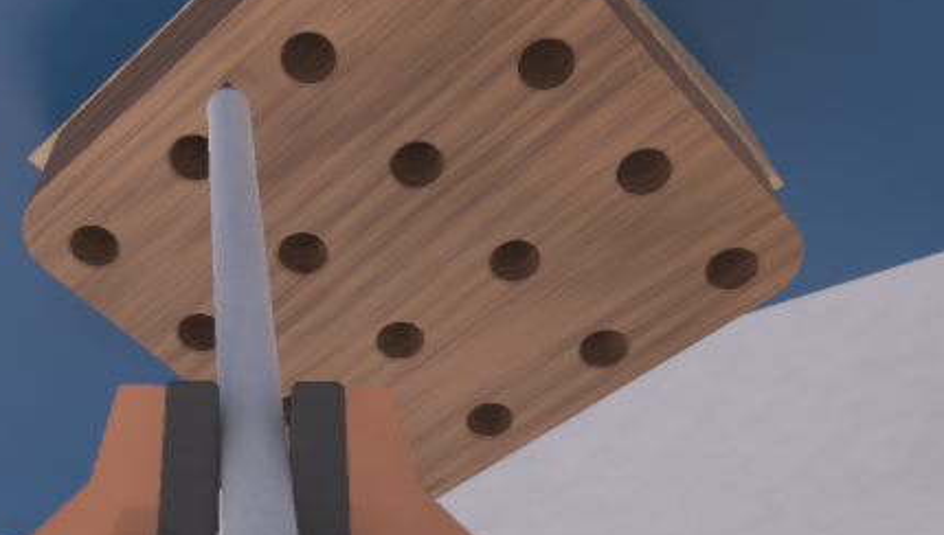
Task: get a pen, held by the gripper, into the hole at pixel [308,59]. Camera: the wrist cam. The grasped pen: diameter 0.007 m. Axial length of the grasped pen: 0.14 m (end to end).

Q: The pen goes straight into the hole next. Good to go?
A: Not yet. Tilt the pen's back end 6.0° left and 4.3° farther from the camera, pivoting on its leading end. Move the pen 14 mm right and 6 mm closer to the camera. Then slide it straight in.
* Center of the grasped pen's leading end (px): (226, 82)
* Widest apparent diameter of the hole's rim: 56 px
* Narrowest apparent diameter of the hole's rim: 51 px
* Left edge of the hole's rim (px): (280, 55)
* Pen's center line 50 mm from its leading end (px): (236, 216)
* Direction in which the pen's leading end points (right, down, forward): [-0.05, -0.53, 0.85]
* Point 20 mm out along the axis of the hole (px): (305, 111)
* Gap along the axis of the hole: 2 mm
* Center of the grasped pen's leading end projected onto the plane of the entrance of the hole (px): (227, 78)
